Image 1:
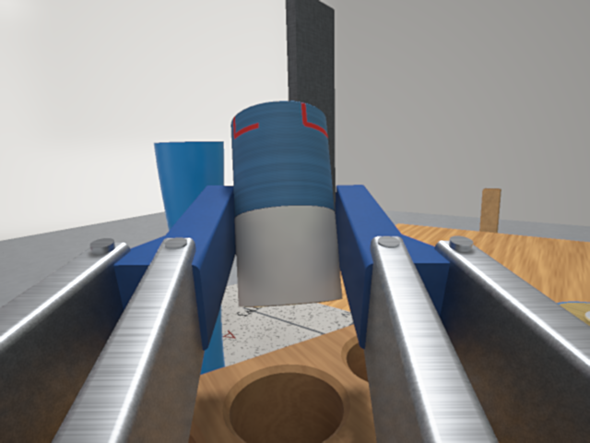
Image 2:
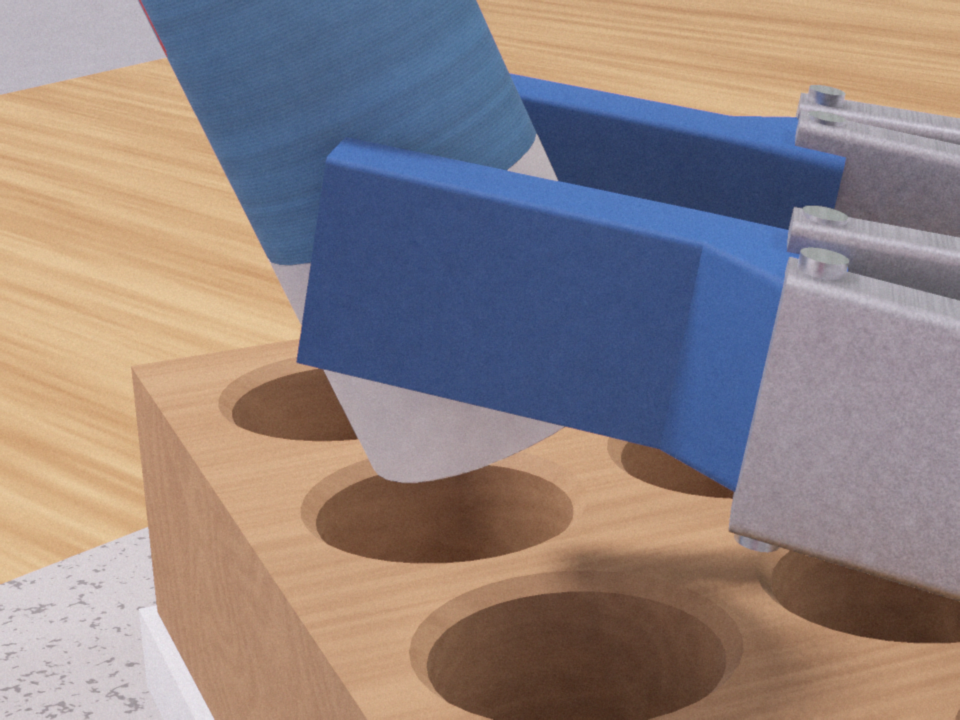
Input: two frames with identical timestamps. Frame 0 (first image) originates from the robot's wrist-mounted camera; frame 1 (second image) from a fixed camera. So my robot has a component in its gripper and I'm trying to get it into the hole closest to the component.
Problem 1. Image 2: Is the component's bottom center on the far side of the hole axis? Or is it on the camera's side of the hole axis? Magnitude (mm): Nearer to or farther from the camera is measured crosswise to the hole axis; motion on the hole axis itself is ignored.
Far side, 3 mm
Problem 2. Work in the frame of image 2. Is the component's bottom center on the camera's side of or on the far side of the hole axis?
Far side
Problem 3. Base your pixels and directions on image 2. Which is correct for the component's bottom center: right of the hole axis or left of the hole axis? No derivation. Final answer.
Left
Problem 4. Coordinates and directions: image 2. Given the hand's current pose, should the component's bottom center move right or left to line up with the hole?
Right
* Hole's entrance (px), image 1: [286, 400]
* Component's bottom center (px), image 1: [290, 303]
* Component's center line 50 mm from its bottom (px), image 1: [280, 153]
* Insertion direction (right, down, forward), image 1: [0.03, 0.98, 0.20]
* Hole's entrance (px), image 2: [575, 643]
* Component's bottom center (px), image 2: [503, 407]
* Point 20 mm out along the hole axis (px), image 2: [570, 489]
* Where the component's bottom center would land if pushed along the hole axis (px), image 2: [512, 632]
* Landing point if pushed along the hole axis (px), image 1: [293, 384]
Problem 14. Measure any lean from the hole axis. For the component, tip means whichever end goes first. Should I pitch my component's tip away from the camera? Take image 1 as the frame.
Yes.
